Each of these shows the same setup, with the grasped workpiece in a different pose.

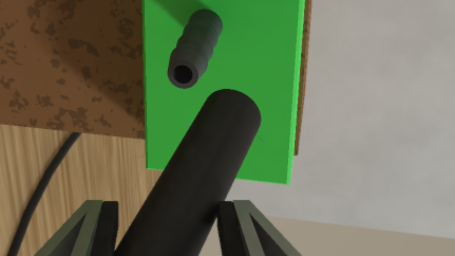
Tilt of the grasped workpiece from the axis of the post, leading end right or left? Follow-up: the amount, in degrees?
7° right
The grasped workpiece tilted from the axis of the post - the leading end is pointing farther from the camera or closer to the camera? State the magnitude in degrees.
9° closer
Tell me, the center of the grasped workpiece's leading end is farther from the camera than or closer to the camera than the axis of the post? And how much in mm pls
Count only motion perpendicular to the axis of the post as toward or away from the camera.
0.8 mm farther
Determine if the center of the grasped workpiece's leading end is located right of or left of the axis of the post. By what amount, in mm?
11.5 mm right
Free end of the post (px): (182, 74)
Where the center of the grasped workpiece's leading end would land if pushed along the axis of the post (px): (237, 98)
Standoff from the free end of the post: 6.2 mm

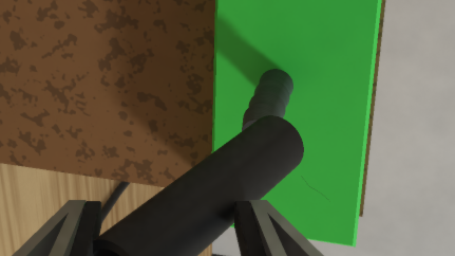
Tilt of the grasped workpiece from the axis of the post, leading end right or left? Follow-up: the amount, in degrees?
19° right
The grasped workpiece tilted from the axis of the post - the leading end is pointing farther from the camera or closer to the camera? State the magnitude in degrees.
6° closer
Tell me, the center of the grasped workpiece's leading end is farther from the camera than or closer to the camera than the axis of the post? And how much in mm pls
3.9 mm closer
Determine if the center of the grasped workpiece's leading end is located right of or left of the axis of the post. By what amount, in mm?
4.2 mm right
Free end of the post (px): (256, 134)
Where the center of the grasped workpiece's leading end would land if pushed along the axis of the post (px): (283, 125)
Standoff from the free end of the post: 7.8 mm

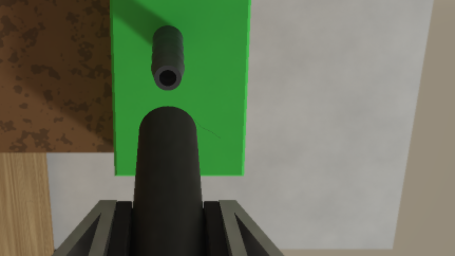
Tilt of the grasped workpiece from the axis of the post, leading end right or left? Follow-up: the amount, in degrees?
0°
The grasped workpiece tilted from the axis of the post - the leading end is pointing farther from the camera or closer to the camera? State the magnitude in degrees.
0°
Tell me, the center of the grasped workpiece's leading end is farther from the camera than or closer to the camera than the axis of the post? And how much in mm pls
0.0 mm
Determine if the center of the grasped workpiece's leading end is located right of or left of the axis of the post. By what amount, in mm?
0.0 mm
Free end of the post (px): (167, 78)
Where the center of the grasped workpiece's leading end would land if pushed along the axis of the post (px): (167, 78)
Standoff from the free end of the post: 27.3 mm

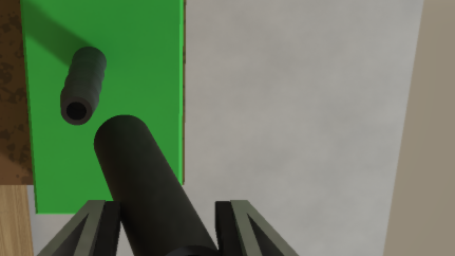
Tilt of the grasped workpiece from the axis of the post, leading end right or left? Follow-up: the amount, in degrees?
13° left
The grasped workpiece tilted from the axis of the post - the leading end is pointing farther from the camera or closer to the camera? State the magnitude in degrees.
6° farther
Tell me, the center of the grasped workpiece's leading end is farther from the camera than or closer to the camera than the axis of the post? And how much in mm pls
2.7 mm farther
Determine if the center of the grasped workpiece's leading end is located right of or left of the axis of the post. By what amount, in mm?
9.8 mm right
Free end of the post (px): (76, 111)
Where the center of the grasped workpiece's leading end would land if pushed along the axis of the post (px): (123, 132)
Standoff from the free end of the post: 3.8 mm

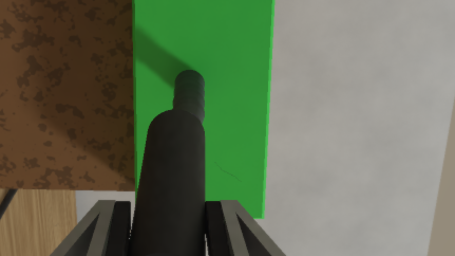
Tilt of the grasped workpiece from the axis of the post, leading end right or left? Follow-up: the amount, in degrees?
0°
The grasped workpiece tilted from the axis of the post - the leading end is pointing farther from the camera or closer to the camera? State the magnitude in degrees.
0°
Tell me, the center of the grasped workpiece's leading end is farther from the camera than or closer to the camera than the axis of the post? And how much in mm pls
9.3 mm closer
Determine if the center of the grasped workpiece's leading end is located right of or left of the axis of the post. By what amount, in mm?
2.3 mm left
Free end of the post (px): (187, 124)
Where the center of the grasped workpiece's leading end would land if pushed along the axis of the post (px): (180, 86)
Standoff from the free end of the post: 25.9 mm
